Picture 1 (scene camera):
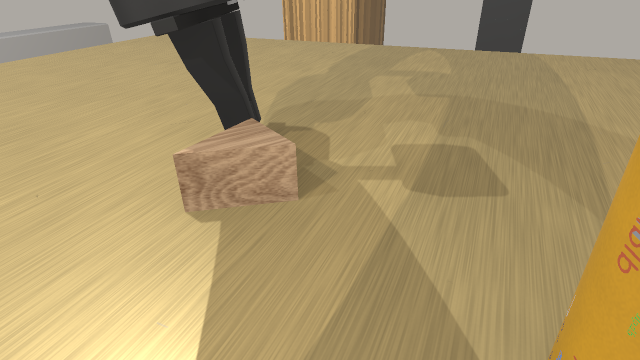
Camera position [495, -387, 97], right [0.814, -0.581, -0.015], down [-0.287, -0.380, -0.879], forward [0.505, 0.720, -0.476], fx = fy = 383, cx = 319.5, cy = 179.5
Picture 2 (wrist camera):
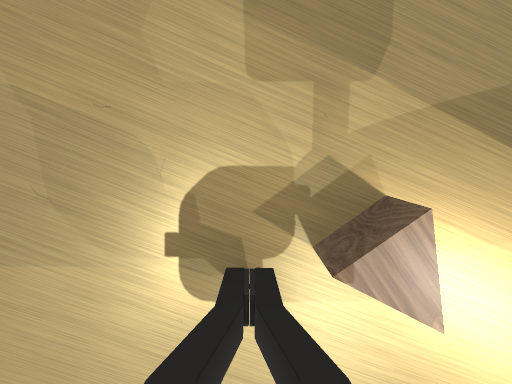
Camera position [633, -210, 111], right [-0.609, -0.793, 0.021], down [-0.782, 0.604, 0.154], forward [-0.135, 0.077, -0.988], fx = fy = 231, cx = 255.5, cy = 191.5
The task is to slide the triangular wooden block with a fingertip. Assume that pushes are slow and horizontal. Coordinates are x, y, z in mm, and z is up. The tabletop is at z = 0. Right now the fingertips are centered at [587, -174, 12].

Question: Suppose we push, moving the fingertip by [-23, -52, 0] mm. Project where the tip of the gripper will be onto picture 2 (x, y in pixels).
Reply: [371, 255]

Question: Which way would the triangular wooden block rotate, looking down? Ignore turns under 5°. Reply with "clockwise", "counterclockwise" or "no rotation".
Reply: clockwise
